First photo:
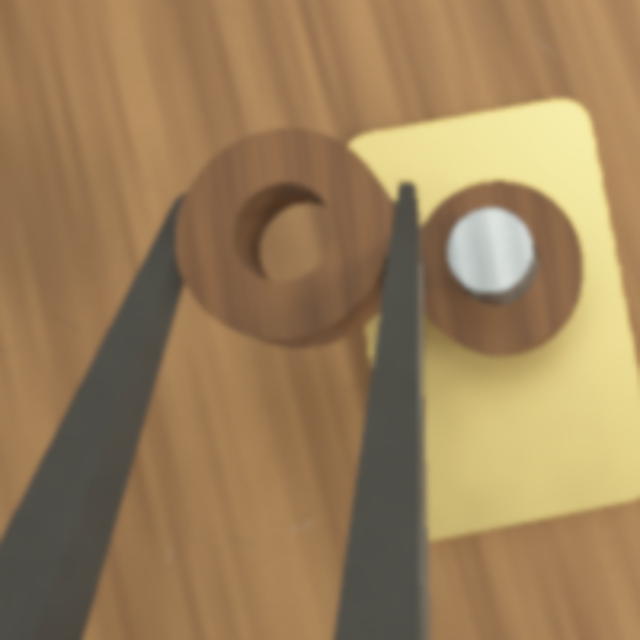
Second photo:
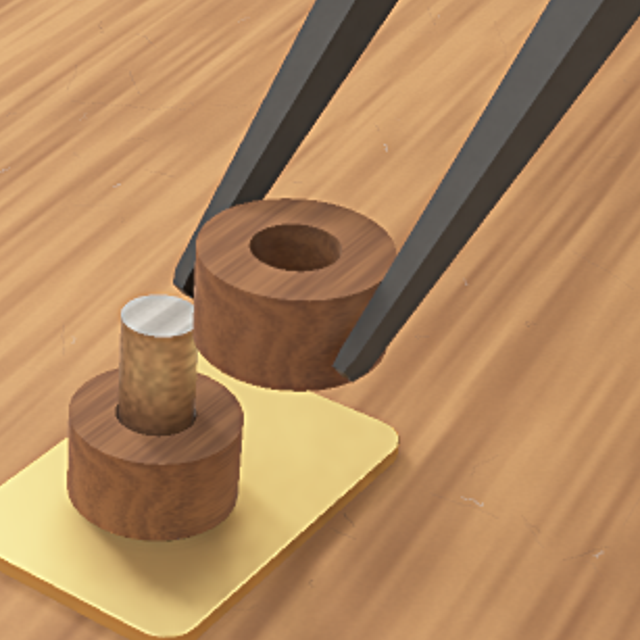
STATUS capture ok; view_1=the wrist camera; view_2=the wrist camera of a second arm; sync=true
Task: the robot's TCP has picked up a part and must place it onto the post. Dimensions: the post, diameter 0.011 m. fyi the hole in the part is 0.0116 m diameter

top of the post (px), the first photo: (490, 250)
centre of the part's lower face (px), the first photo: (306, 249)
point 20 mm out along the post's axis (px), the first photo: (479, 228)
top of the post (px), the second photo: (160, 315)
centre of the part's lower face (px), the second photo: (289, 337)
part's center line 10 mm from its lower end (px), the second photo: (294, 271)
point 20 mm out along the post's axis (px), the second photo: (166, 188)
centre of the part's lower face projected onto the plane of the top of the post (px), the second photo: (285, 383)
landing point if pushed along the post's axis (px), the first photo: (317, 256)

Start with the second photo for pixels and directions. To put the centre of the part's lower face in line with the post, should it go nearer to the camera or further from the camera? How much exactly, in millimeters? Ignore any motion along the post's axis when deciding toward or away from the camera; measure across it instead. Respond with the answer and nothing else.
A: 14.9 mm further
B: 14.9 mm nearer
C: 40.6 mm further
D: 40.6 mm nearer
A

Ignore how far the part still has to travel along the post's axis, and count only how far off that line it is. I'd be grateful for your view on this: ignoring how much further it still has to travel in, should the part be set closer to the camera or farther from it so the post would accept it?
farther

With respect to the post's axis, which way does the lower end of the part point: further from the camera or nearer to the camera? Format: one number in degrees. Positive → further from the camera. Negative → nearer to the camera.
1

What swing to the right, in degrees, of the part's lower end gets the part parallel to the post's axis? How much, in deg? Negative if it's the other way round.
-1
